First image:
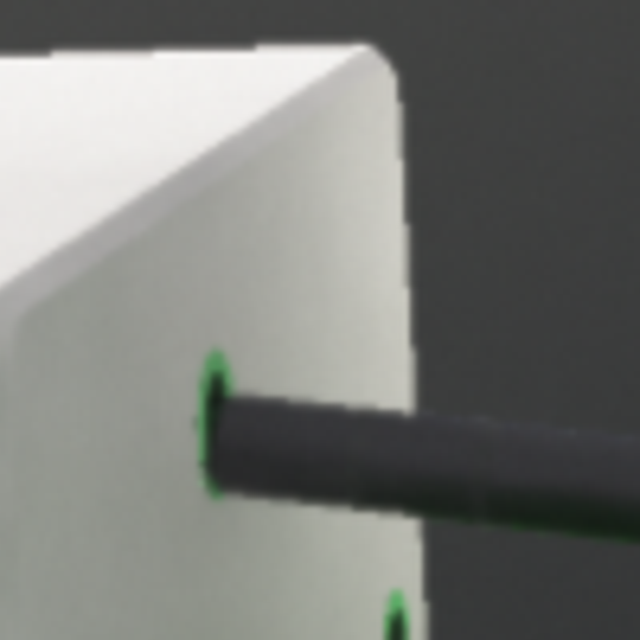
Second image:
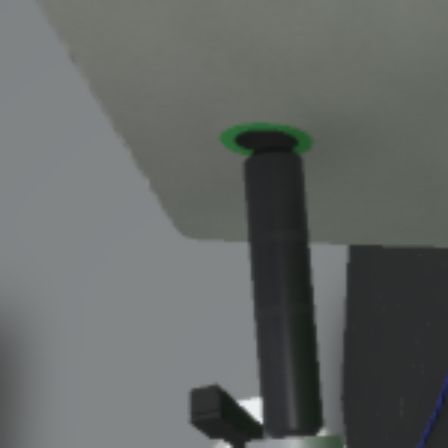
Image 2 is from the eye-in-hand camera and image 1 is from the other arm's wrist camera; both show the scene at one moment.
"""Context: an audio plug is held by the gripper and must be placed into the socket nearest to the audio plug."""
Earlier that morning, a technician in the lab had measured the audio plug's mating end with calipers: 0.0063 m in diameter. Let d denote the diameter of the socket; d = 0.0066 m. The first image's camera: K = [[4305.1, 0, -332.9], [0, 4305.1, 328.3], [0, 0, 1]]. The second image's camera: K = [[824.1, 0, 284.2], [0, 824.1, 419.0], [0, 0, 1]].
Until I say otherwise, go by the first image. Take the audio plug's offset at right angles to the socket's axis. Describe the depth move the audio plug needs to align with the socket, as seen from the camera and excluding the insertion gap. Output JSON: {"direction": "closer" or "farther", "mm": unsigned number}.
{"direction": "farther", "mm": 2}
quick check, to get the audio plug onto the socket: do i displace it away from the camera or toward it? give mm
away from the camera, 2 mm
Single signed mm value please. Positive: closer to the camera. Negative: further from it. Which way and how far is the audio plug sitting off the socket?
2
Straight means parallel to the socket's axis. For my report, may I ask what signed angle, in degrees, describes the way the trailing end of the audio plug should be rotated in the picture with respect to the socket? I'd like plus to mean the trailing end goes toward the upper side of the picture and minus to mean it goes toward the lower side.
+6°
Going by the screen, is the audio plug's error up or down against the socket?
The error is down on the screen.
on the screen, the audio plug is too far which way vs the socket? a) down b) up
a
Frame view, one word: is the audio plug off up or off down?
down
